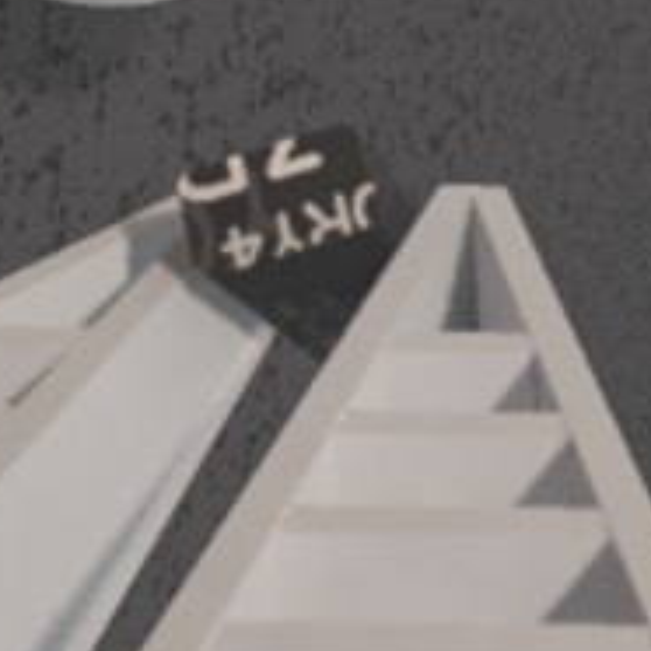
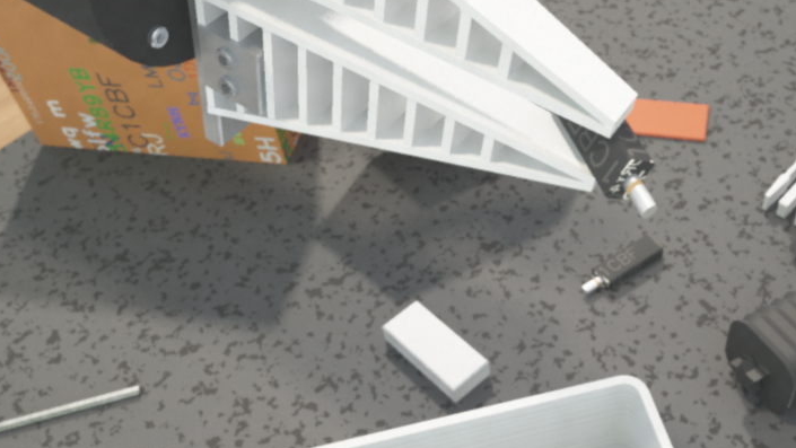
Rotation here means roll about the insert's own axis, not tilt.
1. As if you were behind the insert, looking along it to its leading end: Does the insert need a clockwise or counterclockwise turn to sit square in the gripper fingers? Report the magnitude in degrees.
Clockwise, 19.8°
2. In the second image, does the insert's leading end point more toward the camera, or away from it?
Toward
